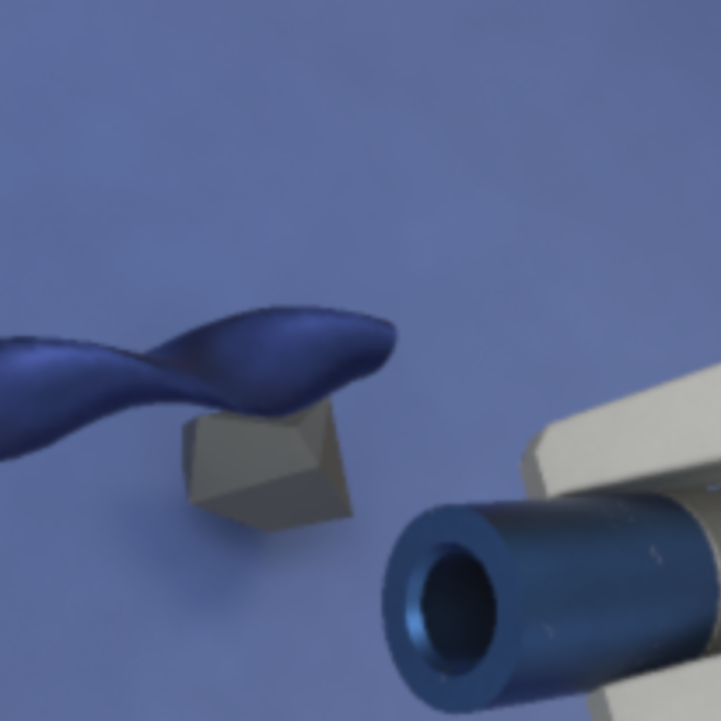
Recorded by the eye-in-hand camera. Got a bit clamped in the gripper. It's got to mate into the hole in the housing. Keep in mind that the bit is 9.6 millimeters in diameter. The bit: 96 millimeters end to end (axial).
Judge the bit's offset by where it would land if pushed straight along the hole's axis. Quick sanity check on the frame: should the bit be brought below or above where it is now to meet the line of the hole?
Below

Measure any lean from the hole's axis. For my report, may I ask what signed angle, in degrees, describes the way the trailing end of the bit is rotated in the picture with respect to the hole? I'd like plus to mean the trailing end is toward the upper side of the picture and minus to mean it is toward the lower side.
-6.9°

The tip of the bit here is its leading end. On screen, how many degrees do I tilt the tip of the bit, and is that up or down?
6.9°, down

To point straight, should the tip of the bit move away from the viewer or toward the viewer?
away

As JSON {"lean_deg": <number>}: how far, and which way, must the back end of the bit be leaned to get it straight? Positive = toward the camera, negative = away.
{"lean_deg": 6.0}

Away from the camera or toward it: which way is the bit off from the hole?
away

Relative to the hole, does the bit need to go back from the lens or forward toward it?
Forward toward the lens, 8.6 mm.
